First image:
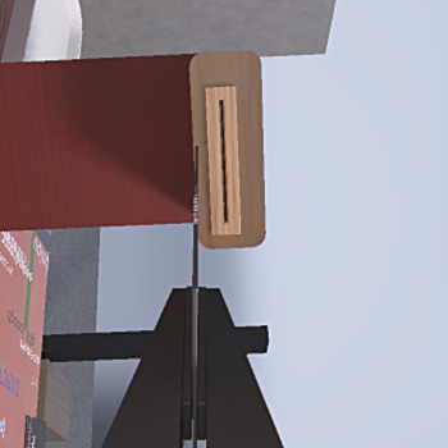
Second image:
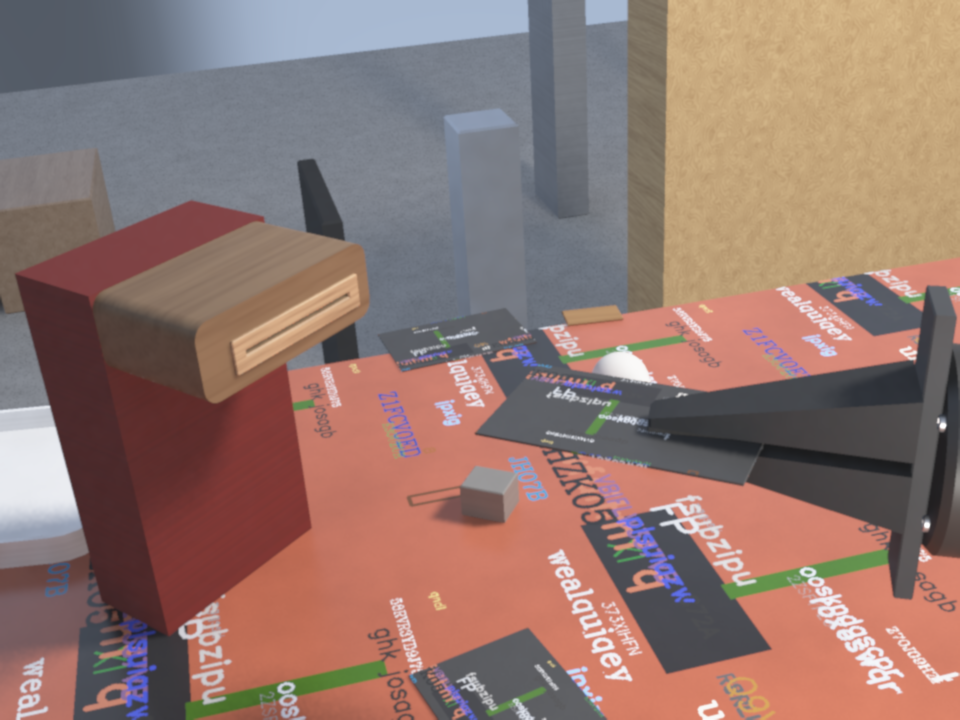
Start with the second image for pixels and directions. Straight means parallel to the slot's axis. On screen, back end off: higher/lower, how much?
Higher, 6°

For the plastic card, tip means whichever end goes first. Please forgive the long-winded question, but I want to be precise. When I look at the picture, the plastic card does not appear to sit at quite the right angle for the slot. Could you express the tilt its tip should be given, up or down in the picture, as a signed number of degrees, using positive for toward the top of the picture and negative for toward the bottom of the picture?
+6°

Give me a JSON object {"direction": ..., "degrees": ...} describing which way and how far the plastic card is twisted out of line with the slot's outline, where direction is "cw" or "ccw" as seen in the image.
{"direction": "cw", "degrees": 3}

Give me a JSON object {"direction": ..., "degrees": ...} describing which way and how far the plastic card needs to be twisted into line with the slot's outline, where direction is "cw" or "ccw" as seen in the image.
{"direction": "ccw", "degrees": 3}

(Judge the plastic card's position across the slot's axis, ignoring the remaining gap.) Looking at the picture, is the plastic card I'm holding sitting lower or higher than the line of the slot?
lower

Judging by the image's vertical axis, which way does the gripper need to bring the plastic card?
Up

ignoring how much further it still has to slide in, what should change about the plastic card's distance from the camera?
make it closer

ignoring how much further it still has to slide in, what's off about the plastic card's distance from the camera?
it's too far

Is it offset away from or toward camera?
Away

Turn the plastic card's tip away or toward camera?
away

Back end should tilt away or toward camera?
toward

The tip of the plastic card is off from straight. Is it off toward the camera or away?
toward
